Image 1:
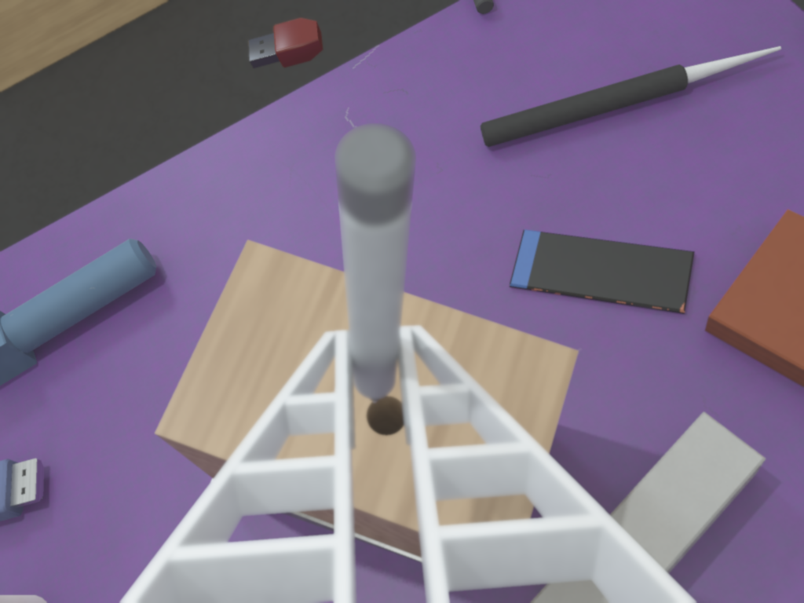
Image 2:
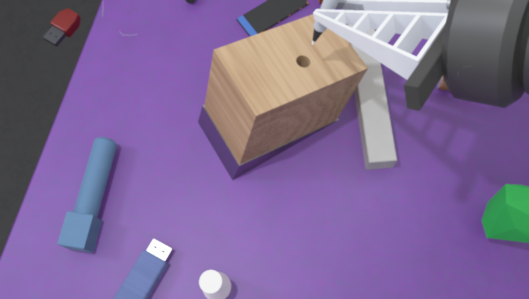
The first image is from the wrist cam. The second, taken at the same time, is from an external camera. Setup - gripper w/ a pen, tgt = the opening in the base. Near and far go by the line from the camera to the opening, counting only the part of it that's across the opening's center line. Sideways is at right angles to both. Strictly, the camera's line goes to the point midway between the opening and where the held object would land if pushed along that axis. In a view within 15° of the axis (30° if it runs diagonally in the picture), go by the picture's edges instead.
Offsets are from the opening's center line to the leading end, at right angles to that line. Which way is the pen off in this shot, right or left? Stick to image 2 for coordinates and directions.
It's off to the right.
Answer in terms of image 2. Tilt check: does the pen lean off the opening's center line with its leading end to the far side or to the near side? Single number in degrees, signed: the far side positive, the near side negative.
-1
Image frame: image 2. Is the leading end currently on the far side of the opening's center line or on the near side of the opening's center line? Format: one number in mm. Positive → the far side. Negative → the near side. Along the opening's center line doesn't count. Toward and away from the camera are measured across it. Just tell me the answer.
-2.7
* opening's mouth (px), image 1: [386, 415]
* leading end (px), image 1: [374, 400]
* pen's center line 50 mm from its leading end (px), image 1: [374, 303]
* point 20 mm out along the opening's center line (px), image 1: [385, 391]
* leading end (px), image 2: [312, 44]
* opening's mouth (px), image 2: [303, 61]
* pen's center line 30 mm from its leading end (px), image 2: [328, 7]
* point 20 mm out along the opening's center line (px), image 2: [312, 40]
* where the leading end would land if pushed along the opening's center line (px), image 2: [303, 65]
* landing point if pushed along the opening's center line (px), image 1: [376, 424]
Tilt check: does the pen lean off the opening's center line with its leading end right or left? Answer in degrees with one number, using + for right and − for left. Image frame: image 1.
-1
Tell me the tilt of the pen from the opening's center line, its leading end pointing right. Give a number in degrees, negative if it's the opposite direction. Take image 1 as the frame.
-1
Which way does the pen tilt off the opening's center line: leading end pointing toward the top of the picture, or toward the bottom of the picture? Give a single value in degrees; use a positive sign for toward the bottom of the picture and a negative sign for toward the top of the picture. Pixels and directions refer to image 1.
0
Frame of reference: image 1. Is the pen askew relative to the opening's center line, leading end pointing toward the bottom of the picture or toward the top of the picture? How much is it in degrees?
0°
